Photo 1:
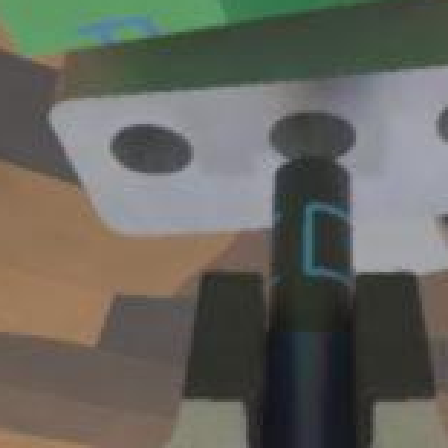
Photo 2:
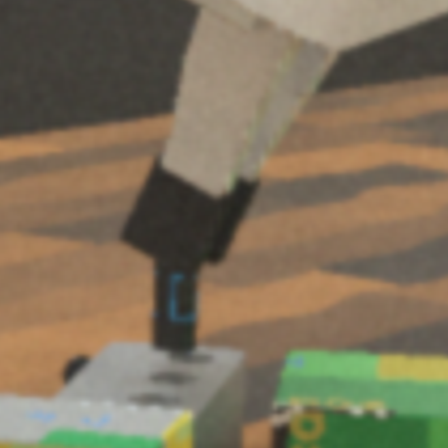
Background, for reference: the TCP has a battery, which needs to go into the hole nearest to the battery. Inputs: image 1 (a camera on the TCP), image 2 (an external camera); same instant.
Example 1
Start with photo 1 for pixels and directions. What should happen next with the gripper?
It's lined up and straight, so guide it straight in.
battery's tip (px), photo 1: x=312, y=177
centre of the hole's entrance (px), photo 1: x=312, y=138
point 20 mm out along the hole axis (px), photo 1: x=311, y=261
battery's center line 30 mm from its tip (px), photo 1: x=309, y=380
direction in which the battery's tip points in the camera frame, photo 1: [0.01, -0.69, 0.73]
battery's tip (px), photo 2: x=174, y=349
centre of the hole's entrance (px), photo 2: x=172, y=378
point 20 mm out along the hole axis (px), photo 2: x=174, y=293
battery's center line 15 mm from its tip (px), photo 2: x=176, y=285
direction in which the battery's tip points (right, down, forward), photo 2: [-0.05, 0.92, 0.39]
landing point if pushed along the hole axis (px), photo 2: x=173, y=378
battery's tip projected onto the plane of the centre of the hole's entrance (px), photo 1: x=312, y=137
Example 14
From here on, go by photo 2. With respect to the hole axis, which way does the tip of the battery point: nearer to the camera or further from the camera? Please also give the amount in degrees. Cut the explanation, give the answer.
0°
